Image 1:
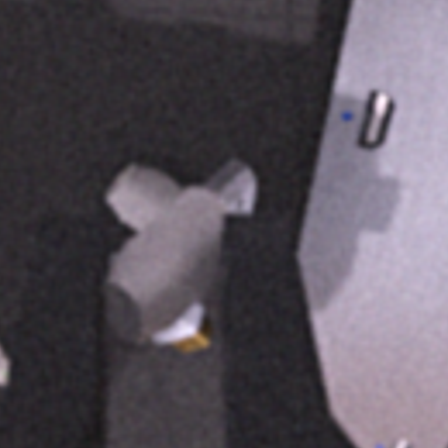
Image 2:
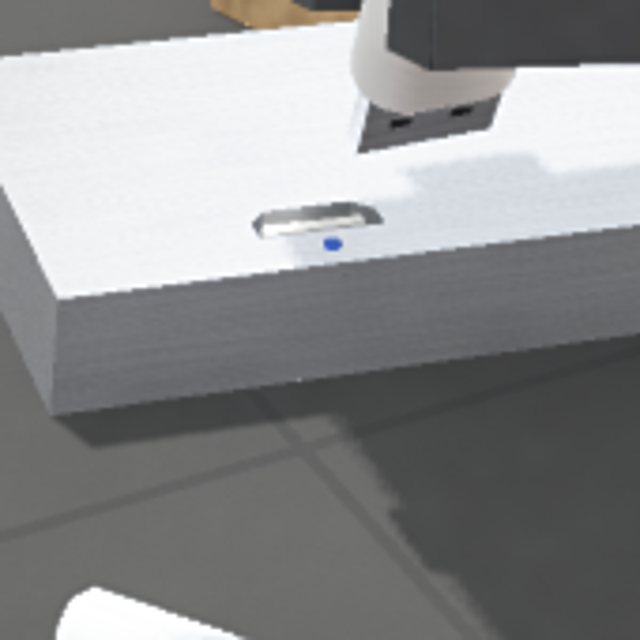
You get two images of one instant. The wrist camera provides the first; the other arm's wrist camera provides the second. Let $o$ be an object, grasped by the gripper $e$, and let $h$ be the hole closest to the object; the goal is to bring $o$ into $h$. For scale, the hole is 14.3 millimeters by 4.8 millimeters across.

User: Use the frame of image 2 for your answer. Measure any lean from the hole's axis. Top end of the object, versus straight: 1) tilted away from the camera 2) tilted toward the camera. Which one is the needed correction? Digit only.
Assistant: 1
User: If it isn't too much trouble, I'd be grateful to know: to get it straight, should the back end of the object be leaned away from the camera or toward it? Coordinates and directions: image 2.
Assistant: Away
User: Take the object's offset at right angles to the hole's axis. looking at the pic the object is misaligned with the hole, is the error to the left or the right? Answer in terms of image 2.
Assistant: to the right
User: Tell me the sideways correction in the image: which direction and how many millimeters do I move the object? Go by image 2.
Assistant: Left, 8.7 mm
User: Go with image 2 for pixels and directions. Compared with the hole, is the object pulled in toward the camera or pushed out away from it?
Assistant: Pulled in
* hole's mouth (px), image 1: (376, 122)
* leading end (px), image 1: (241, 196)
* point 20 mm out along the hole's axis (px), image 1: (360, 206)
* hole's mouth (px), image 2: (315, 218)
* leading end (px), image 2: (415, 125)
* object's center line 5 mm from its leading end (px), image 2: (424, 94)
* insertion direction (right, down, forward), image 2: [-0.07, 0.80, 0.59]
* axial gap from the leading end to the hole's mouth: 23.2 mm
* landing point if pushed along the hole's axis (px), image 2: (386, 318)
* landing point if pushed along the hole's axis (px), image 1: (272, 101)
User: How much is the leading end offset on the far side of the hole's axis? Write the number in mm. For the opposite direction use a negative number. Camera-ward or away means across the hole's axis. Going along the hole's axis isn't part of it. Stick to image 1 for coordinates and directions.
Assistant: 1.4
